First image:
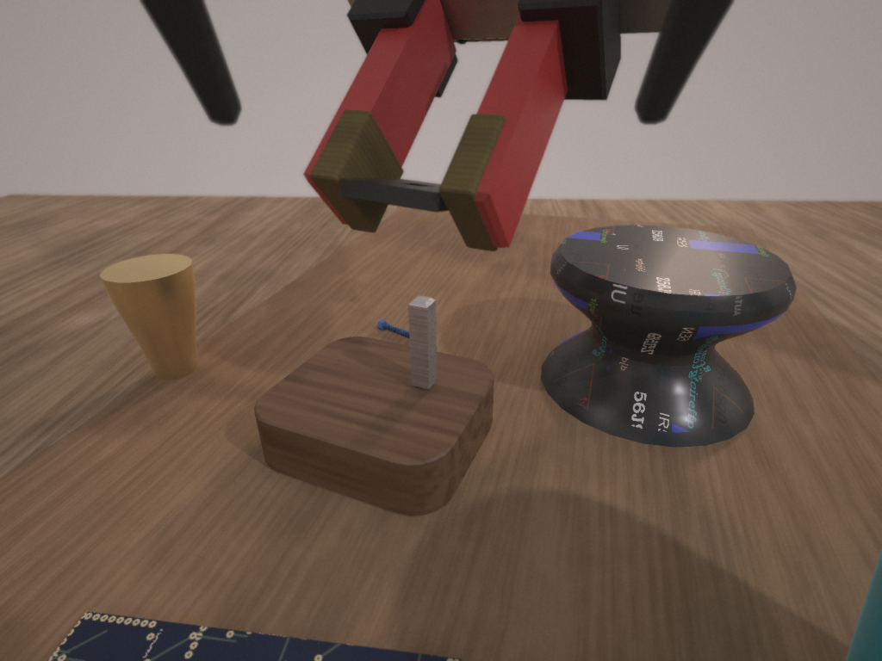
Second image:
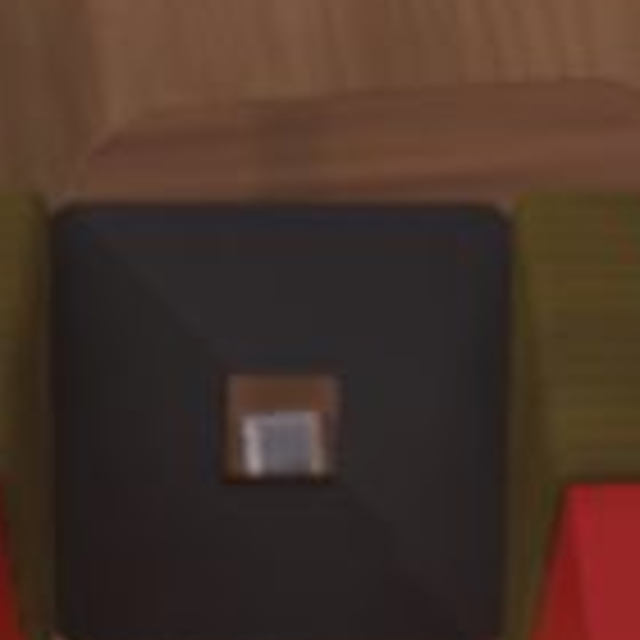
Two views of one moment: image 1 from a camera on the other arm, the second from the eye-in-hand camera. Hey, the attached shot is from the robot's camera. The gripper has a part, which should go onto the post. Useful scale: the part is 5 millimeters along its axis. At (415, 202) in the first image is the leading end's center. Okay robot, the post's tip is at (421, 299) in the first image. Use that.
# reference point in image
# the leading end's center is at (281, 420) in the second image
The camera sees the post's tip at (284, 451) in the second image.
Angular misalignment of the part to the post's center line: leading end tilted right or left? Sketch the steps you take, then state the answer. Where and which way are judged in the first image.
Leading end at (415, 202)
10 mm back along its center line: (418, 164)
If it were straight, that would be at (414, 164)
The difference has a component of 4.2 px right
At about 3.7 px/mm, that's 4.2 / 3.7 = 1.1 mm
Its rear end leans asin(1.1 / 10) = 6° that way, so its leading end points left
Final answer: left
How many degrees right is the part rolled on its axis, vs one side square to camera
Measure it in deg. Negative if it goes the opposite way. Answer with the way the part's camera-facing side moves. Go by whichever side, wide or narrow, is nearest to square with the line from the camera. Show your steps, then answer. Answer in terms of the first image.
Across its leading end, its midline runs from (370, 195) to (463, 209)
Square to the camera, that would run from (361, 196) to (468, 207)
So it's rolled about 30° left
Final answer: -30
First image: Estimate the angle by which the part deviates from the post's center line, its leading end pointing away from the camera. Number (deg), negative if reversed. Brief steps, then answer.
Leading end at (415, 202)
10 mm back along its center line: (418, 164)
If it were straight, that would be at (414, 164)
The difference has a component of 0.8 px farther from the camera
At about 0.63 px/mm, that's 0.8 / 0.63 = 1.3 mm
Its rear end leans asin(1.3 / 10) = 7° that way, so its leading end points closer to the camera
Final answer: -7
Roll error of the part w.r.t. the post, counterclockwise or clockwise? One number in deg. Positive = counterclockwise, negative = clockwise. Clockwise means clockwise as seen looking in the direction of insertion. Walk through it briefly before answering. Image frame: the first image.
Across its leading end, its midline runs from (370, 195) to (463, 209)
Matched to the post, that would run from (368, 195) to (465, 209)
So it's rolled about 5° clockwise
Final answer: -5
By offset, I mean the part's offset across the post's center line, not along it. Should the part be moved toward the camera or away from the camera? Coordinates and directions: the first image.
away from the camera
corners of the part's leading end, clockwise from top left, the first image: (338, 196), (398, 193), (485, 206), (437, 212)
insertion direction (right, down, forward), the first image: [0.01, 0.89, 0.46]
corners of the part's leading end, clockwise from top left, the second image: (59, 200), (504, 201), (495, 633), (67, 628)
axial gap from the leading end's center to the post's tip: 30.5 mm
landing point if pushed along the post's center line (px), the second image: (281, 422)
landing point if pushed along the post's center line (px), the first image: (418, 302)
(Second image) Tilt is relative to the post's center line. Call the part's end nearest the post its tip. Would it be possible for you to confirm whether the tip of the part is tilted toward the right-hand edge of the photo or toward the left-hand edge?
It is tilted toward the right-hand edge.
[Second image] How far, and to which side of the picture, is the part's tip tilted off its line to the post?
2° to the right
